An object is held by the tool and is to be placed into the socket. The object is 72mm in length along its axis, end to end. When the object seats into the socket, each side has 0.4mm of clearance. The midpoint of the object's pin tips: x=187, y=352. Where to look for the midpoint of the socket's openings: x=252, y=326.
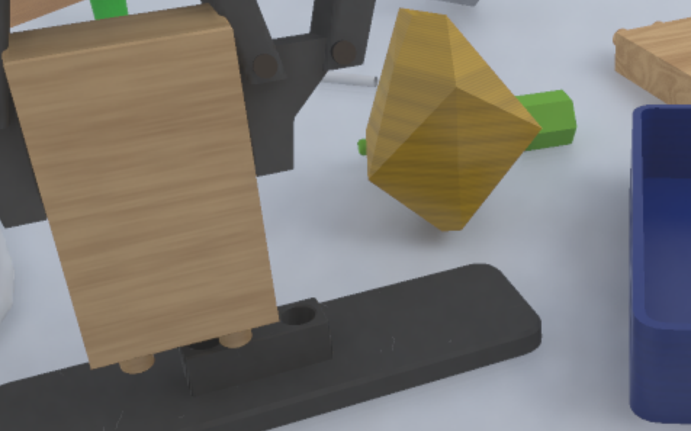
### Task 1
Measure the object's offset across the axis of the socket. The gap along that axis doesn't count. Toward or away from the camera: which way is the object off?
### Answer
Toward the camera

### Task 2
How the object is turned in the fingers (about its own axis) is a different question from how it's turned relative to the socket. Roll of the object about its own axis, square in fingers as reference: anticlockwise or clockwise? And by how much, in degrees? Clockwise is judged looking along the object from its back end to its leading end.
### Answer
0 degrees

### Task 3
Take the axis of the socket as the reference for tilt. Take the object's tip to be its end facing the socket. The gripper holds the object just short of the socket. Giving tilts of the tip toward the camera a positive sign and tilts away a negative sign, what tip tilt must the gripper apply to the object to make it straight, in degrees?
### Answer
+3°

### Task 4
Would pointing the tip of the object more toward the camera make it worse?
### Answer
No

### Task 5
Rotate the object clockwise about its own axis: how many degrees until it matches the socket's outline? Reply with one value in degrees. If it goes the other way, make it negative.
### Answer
-1

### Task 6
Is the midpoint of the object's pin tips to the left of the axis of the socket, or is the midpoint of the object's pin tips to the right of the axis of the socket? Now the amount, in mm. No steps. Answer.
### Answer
left, 14.1 mm
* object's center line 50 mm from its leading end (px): x=141, y=142
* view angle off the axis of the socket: 56 degrees
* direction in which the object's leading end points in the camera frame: [0.00, 0.83, 0.56]

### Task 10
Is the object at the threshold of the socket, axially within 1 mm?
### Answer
yes
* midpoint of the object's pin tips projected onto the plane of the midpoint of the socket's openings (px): x=188, y=353
